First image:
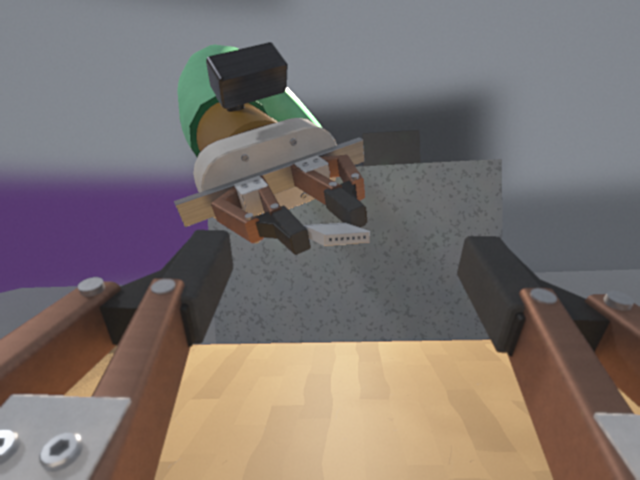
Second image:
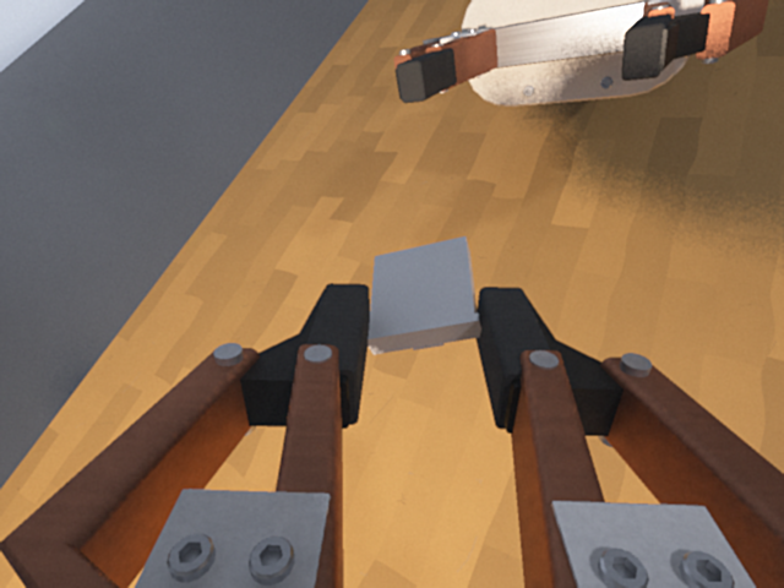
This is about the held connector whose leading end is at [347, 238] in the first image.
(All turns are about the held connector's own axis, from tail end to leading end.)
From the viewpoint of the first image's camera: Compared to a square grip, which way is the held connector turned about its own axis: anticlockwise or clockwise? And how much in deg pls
18° clockwise
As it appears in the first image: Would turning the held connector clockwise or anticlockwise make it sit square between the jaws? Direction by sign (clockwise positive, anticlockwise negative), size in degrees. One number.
-18
